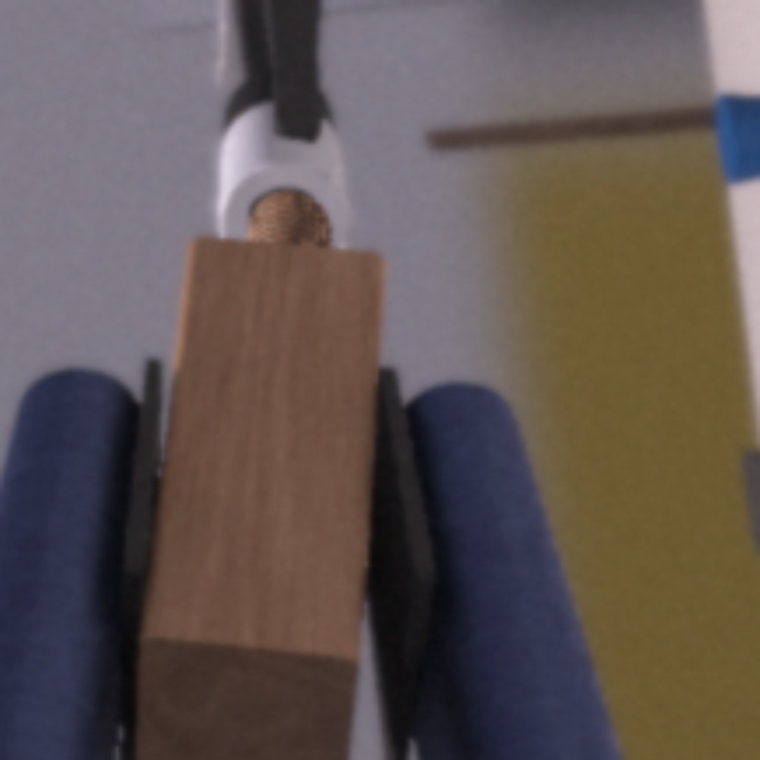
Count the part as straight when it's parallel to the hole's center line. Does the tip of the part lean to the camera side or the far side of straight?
It leans to the camera side, by 4°.
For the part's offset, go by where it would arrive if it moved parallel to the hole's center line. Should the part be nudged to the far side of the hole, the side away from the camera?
Yes
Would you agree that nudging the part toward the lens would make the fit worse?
Yes
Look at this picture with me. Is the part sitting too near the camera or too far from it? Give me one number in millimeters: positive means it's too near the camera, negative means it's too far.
+6.5 mm
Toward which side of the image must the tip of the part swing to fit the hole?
Left
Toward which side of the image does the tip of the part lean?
Right
